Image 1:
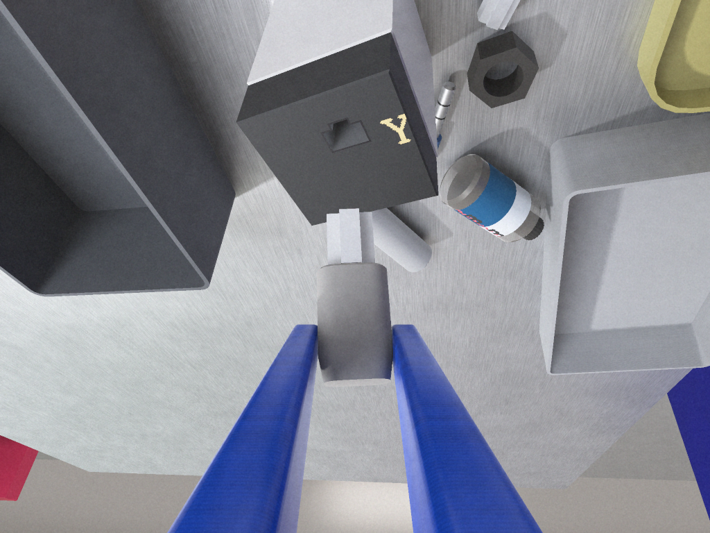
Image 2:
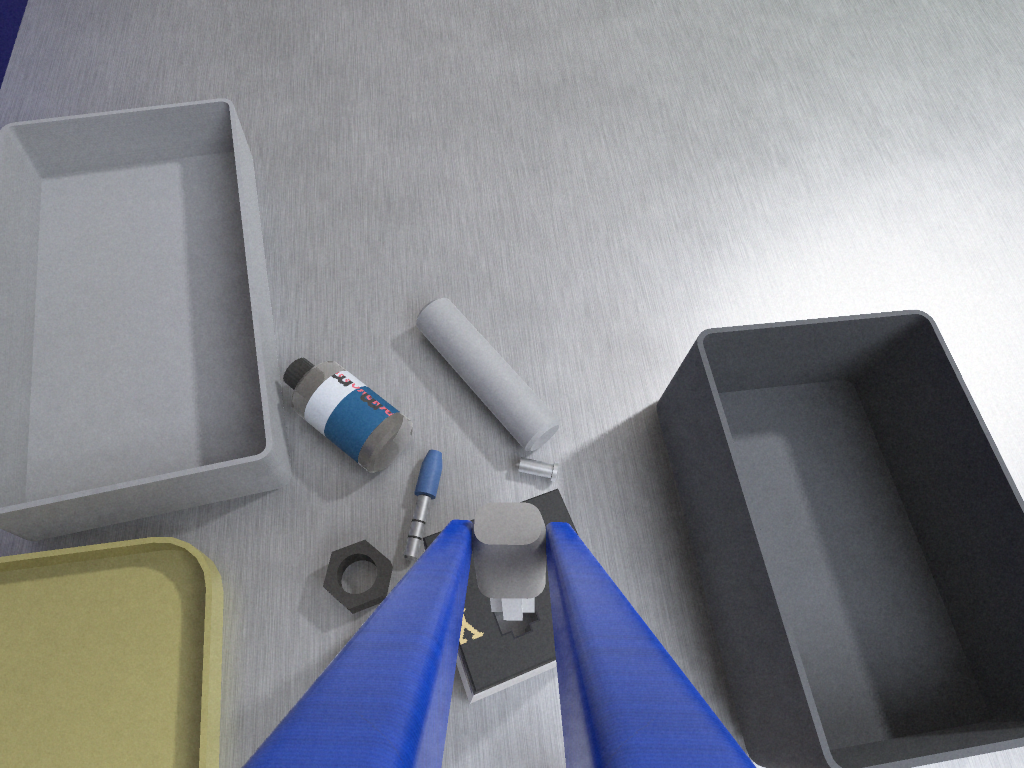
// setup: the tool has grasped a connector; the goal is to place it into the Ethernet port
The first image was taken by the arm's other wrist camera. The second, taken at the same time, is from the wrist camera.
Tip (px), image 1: (349, 218)
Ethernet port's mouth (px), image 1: (346, 137)
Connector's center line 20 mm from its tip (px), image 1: (352, 290)
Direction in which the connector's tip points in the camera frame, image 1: [-0.05, -0.93, 0.37]
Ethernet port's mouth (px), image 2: (516, 615)
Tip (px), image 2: (513, 600)
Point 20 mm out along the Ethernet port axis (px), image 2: (521, 605)
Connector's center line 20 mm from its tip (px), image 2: (511, 567)
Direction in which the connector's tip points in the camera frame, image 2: [0.03, 0.66, 0.75]
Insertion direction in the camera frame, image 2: [-0.07, 0.45, 0.89]
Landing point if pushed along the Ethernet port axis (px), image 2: (505, 618)
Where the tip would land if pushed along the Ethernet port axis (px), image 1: (356, 134)
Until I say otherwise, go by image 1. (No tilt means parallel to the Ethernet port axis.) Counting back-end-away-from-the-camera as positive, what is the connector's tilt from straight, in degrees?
13.6 degrees
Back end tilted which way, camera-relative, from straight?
Away from the camera.
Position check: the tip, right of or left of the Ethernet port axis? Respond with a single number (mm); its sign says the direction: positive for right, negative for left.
3.2
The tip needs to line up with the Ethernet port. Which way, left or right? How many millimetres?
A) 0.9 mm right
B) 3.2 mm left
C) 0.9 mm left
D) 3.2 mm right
B
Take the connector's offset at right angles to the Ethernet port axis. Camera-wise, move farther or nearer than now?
Farther
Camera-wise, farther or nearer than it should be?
Nearer
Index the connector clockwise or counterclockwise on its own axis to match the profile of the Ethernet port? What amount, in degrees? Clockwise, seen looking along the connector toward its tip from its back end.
23.1° counterclockwise
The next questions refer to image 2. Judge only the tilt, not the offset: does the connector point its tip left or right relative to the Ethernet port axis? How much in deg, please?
5.8° right
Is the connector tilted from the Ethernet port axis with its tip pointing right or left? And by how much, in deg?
5.8° right
